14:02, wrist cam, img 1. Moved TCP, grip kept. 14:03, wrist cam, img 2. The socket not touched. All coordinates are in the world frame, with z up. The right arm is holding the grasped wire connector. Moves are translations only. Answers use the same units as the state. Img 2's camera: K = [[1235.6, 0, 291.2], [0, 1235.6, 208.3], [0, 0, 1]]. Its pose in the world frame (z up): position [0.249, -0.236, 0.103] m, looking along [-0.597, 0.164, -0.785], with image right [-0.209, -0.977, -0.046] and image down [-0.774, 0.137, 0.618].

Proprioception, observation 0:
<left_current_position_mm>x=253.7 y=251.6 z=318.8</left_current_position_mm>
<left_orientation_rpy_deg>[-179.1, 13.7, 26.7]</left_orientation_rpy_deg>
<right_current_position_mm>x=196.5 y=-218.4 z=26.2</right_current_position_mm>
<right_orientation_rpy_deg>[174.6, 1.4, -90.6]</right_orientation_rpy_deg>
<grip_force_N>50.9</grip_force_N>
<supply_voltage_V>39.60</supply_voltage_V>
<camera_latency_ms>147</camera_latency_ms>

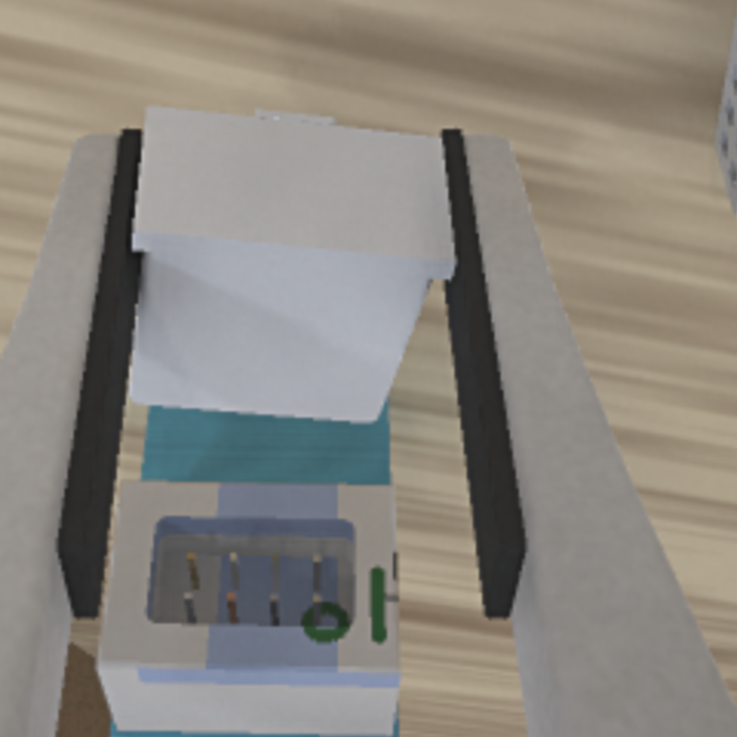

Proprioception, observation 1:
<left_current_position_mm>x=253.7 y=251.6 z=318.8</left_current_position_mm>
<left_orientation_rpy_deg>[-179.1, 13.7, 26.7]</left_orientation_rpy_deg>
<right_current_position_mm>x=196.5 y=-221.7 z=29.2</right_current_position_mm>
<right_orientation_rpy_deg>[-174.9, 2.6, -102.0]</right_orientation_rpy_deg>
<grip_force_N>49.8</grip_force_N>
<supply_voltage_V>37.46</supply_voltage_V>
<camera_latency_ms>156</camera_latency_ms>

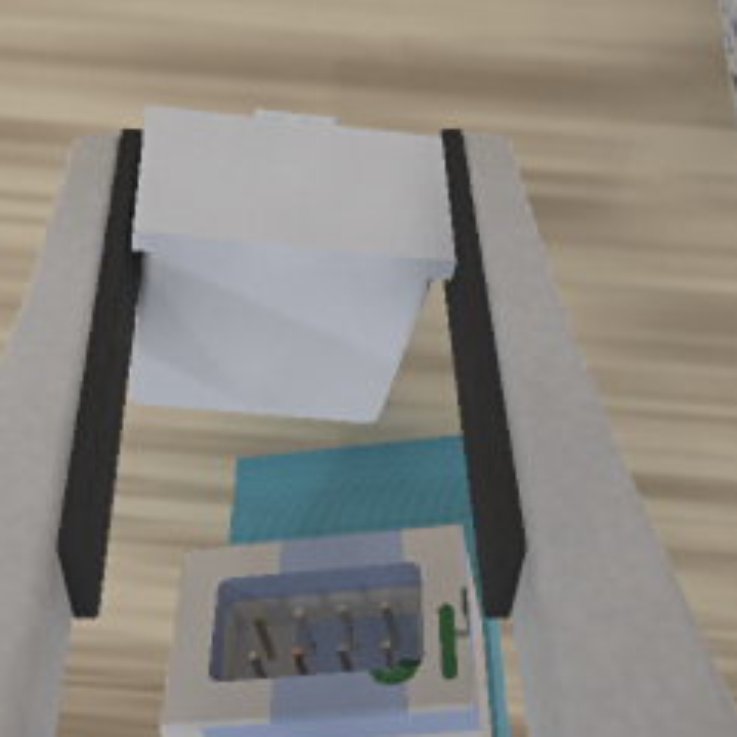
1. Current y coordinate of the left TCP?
251.6 mm

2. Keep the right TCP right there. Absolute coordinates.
x=196.5 y=-221.7 z=29.2
